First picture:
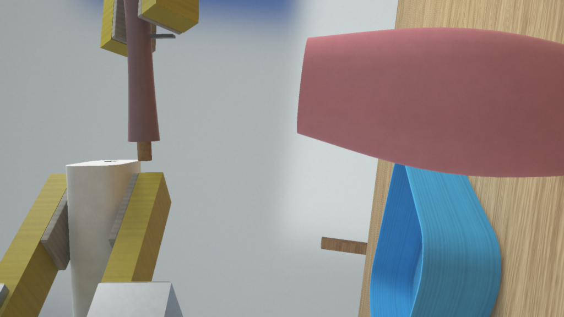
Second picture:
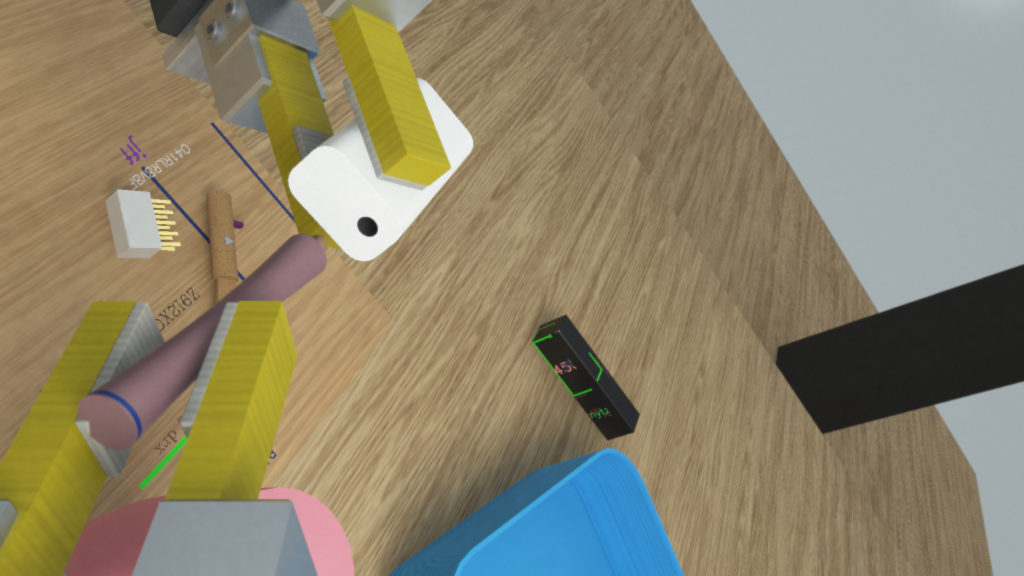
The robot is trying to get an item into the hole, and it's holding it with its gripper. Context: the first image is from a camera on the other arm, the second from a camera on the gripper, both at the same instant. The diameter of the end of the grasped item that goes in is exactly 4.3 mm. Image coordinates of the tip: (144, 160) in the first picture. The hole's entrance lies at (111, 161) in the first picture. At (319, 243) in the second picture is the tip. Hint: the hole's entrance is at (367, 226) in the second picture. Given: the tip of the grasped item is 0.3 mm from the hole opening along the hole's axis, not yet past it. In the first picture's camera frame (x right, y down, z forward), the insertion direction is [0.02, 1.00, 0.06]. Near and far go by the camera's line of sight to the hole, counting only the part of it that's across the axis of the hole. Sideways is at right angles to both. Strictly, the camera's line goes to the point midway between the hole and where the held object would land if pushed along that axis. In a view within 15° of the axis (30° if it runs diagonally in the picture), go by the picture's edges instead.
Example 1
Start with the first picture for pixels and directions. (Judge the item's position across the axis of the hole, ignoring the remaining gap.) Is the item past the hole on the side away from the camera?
No

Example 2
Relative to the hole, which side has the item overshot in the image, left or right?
Right

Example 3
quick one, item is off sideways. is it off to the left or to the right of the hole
to the right

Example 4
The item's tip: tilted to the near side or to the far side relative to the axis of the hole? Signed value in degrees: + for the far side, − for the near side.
3

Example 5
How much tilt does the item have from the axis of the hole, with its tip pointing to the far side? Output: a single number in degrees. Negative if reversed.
3

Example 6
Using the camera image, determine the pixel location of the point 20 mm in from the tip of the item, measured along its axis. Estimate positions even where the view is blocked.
(142, 97)

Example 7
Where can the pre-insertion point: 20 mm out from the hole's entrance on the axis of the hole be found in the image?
(109, 99)

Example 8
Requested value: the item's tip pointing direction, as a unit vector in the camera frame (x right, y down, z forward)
[0.01, 0.99, 0.11]

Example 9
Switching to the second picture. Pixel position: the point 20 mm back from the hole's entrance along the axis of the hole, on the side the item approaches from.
(326, 270)

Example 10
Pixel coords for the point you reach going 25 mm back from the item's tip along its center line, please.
(257, 296)

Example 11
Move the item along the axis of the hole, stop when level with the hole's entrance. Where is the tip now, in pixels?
(320, 243)

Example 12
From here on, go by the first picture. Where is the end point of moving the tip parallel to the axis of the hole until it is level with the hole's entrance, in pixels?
(145, 161)
